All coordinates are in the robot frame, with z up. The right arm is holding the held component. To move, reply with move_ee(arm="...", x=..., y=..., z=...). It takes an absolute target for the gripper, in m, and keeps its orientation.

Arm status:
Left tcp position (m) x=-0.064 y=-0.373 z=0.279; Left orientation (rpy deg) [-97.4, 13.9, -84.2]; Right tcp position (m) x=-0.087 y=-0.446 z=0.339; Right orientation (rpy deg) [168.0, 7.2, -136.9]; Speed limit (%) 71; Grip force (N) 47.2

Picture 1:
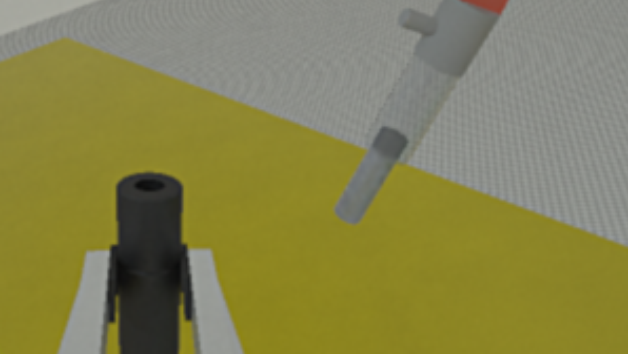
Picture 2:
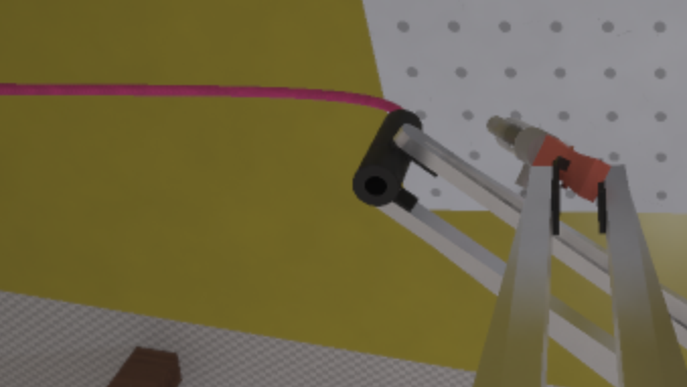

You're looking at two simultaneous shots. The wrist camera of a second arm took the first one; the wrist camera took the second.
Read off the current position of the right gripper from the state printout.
x=-0.087 y=-0.446 z=0.339
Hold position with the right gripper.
move_ee(arm="right", x=-0.087, y=-0.446, z=0.339)
